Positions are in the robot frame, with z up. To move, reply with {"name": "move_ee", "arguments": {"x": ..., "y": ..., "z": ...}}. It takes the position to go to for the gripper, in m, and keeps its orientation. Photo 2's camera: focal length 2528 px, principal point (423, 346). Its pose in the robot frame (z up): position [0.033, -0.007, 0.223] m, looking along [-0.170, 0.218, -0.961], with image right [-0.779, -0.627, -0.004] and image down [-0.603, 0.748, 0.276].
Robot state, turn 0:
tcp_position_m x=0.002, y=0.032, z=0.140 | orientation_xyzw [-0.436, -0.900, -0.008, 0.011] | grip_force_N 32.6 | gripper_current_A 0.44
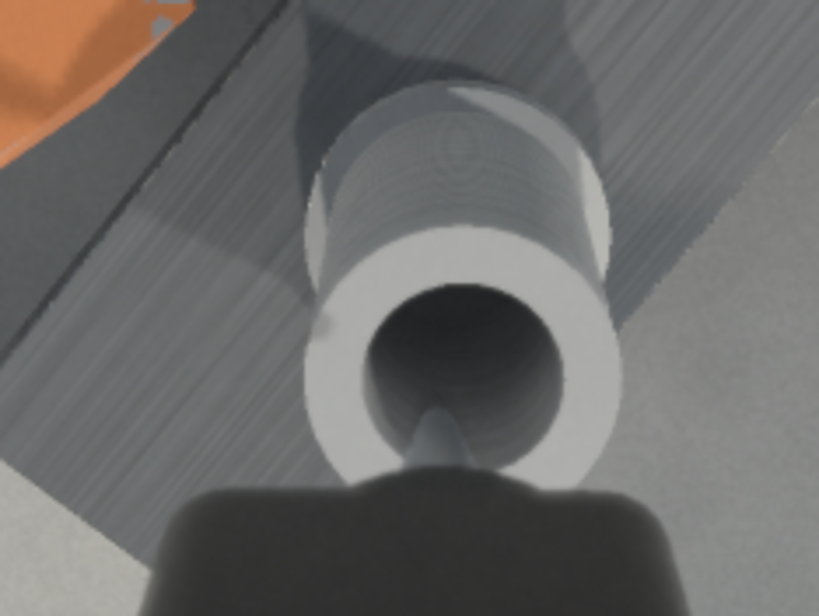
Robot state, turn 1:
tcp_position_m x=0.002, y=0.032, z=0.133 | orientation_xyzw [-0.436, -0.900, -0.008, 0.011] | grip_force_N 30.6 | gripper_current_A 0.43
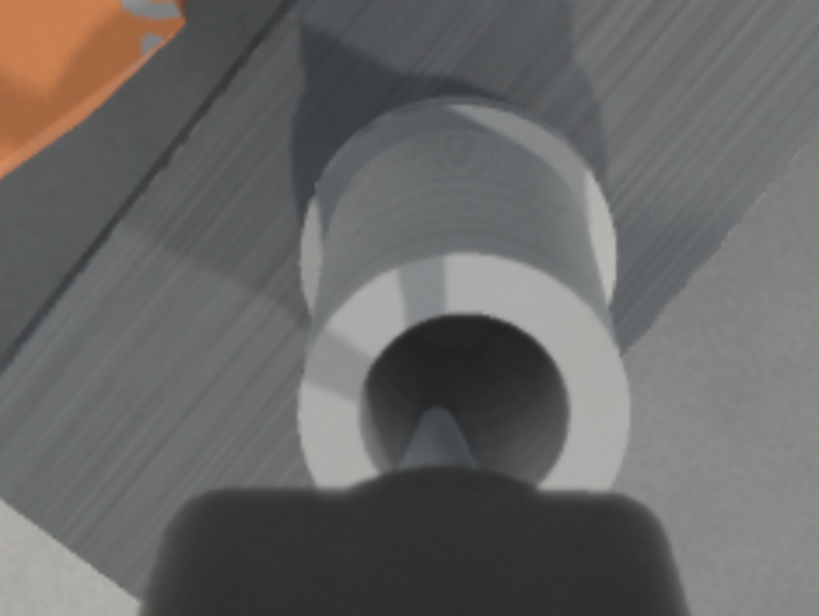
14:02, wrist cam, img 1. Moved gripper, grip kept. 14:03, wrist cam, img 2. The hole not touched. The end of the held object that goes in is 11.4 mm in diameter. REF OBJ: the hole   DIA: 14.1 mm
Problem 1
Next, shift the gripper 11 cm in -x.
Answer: {"name": "move_ee", "arguments": {"x": -0.108, "y": 0.032, "z": 0.133}}
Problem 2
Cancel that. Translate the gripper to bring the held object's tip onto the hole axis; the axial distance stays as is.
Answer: {"name": "move_ee", "arguments": {"x": 0.001, "y": 0.031, "z": 0.133}}
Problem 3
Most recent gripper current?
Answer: 0.43 A
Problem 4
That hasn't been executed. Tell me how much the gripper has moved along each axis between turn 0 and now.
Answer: x=0.000, y=0.000, z=-0.007
